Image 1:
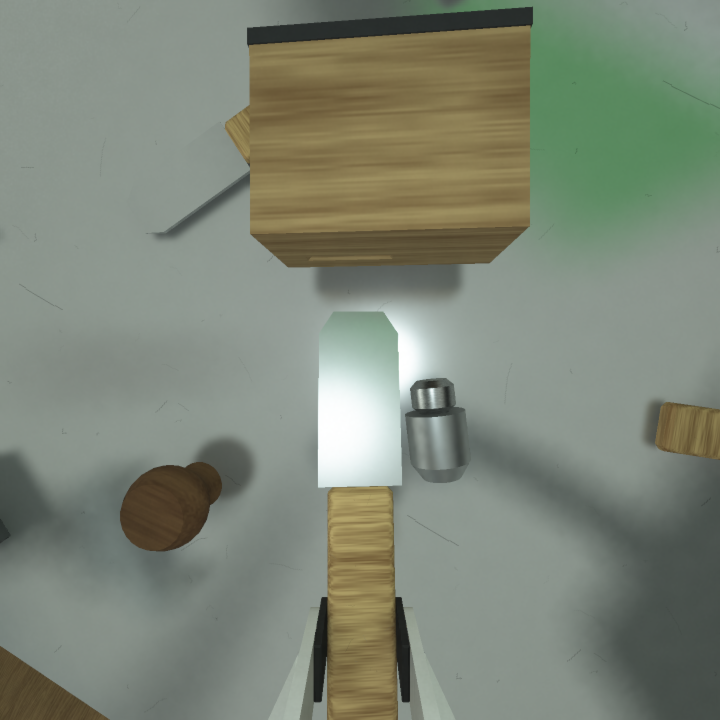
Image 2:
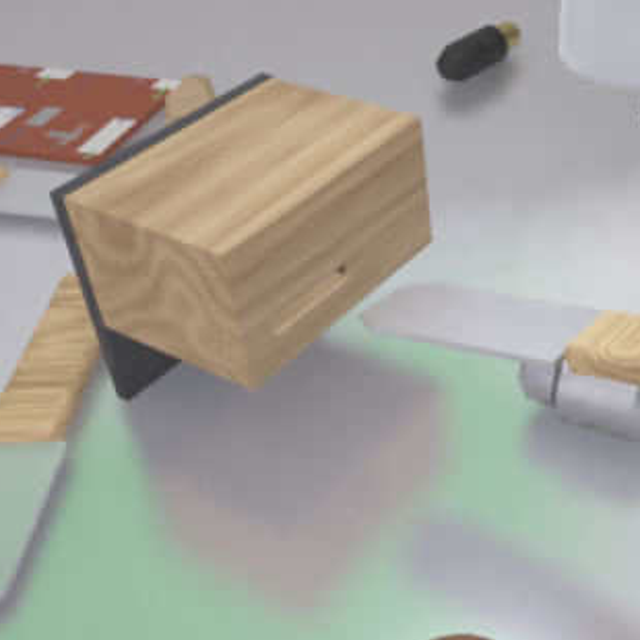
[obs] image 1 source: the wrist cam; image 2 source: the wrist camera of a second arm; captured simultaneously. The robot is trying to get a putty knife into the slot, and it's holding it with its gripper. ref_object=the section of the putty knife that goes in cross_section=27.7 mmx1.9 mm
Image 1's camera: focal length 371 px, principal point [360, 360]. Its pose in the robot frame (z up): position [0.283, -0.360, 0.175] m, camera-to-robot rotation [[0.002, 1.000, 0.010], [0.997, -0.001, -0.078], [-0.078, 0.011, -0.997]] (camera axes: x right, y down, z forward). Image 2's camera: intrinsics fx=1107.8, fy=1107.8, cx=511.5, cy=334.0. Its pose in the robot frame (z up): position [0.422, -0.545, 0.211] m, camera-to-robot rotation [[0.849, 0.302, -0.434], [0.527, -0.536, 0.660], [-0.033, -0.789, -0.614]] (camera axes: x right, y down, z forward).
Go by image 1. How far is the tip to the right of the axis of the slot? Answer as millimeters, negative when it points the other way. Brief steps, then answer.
Tip at [358, 311], slot at [349, 257]
Gap along the axis ≈ 20.2 mm
Pushed straight in, it lands at [358, 254]
Its miss has a component of 9.2 px right
Scale that way ≈ 2.78 px/mm
Offset = 9.2 / 2.78 = 3.3 mm
Final answer: 3.3
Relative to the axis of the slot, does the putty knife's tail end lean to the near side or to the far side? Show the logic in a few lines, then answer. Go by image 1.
Tip at [358, 311]
50 mm back along its center line: [359, 456]
If it were straight, that would be at [358, 452]
The difference has a component of 6.2 px to the near side
At about 0.77 px/mm, that's 6.2 / 0.77 = 8.1 mm
Its tail end leans asin(8.1 / 50) = 9° that way, so its tip points to the far side
Final answer: Near side
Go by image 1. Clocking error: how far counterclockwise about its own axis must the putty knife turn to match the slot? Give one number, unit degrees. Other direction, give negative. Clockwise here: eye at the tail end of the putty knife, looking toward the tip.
8
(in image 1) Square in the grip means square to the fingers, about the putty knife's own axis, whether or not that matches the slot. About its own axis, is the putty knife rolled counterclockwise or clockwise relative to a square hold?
Clockwise
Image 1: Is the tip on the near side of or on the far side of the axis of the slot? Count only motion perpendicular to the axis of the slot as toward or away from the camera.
Near side
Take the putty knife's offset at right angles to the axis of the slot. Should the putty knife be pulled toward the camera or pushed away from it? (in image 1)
pushed
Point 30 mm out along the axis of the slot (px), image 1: [349, 340]
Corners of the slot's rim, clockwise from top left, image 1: [308, 257], [389, 255], [389, 258], [310, 260]
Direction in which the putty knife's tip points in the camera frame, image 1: [-0.01, -0.99, 0.15]
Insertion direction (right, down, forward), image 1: [0.00, -1.00, -0.01]
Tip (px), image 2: [380, 301]
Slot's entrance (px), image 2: [312, 298]
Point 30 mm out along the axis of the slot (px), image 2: [404, 332]
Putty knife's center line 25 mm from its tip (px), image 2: [460, 316]
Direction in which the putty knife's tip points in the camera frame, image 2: [-0.84, -0.16, 0.51]
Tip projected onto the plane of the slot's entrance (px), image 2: [319, 279]
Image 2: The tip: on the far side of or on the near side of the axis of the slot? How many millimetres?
Far side, 0.1 mm
